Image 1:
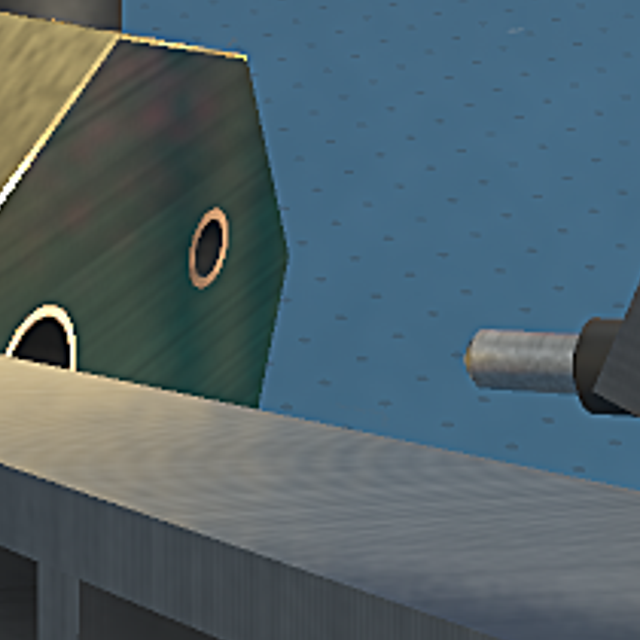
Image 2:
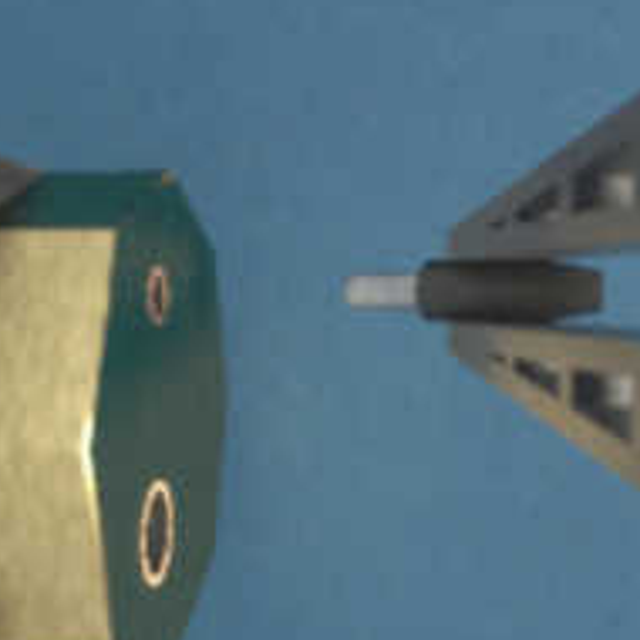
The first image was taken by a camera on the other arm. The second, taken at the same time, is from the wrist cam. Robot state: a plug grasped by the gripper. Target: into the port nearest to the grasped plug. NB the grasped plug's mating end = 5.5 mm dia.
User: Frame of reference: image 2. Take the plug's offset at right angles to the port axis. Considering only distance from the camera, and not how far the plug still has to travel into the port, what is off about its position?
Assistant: It is too far from the camera
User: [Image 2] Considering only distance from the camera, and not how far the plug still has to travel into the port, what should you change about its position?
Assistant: Move it closer to the camera
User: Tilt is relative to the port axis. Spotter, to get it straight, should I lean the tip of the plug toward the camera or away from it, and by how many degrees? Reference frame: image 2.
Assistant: Toward the camera, 12°
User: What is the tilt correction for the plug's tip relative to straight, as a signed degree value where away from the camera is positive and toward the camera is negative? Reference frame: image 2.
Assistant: -12°
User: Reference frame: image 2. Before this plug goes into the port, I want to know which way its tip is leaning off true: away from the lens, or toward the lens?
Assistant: Away from the lens
